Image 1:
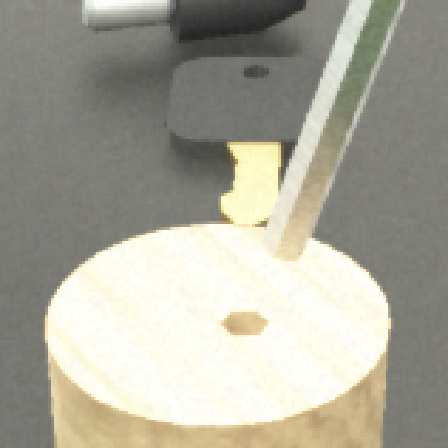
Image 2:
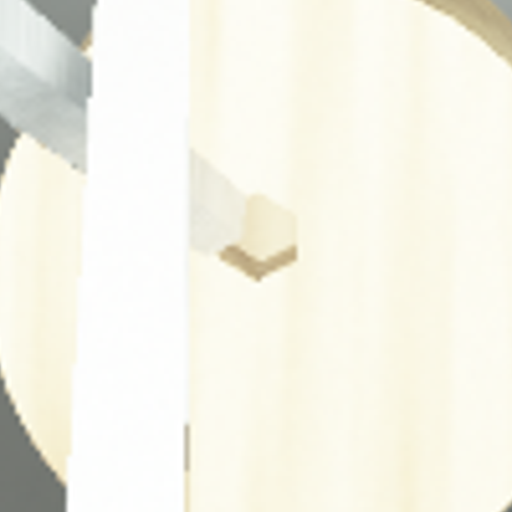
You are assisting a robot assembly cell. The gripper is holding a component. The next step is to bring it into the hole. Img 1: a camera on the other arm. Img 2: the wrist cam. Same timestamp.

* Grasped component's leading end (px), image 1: (282, 247)
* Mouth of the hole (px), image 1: (244, 323)
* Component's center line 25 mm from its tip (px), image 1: (357, 54)
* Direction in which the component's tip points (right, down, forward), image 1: [-0.14, 0.59, 0.80]
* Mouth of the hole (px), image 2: (257, 236)
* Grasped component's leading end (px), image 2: (208, 215)
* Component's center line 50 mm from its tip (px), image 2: (32, 78)
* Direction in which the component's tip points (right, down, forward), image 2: [0.15, 0.34, 0.93]
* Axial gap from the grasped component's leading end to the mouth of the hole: 0.0103 m
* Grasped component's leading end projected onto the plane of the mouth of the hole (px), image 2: (220, 180)
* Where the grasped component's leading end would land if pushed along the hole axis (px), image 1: (280, 330)
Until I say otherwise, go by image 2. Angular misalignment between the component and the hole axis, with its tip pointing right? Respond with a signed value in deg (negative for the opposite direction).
5
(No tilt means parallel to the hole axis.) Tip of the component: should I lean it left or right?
Left.
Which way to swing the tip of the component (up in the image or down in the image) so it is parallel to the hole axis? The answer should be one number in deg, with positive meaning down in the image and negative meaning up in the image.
-17
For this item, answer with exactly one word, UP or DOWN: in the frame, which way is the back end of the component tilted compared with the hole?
UP
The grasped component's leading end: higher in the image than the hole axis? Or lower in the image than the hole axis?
Higher
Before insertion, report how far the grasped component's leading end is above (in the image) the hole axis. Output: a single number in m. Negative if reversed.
0.0032
